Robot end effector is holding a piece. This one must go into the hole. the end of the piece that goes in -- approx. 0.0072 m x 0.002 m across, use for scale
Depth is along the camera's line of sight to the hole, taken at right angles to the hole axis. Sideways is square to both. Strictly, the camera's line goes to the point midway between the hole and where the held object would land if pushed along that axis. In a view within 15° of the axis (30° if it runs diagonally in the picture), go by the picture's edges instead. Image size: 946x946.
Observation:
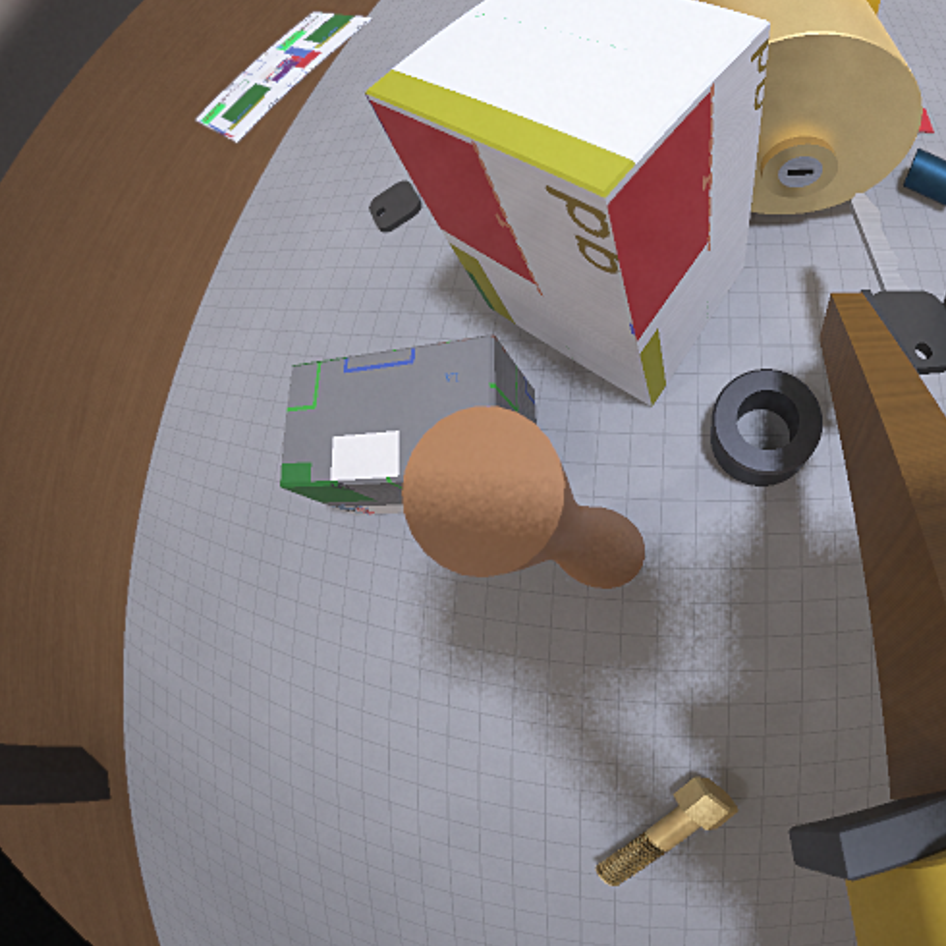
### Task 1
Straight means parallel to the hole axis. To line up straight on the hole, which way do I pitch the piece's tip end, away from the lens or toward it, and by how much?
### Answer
Toward the lens, 6°
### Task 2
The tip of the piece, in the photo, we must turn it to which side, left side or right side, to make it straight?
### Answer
right
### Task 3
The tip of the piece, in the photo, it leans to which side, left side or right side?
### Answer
left
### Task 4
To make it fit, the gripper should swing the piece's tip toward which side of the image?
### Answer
Right
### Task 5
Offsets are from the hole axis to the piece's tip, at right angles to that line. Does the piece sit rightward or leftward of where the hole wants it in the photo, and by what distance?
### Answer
Rightward, 13.4 mm
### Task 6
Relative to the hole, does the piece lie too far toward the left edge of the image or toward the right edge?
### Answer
It lies too far toward the right edge.
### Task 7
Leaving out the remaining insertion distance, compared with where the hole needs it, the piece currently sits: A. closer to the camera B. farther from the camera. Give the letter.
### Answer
A
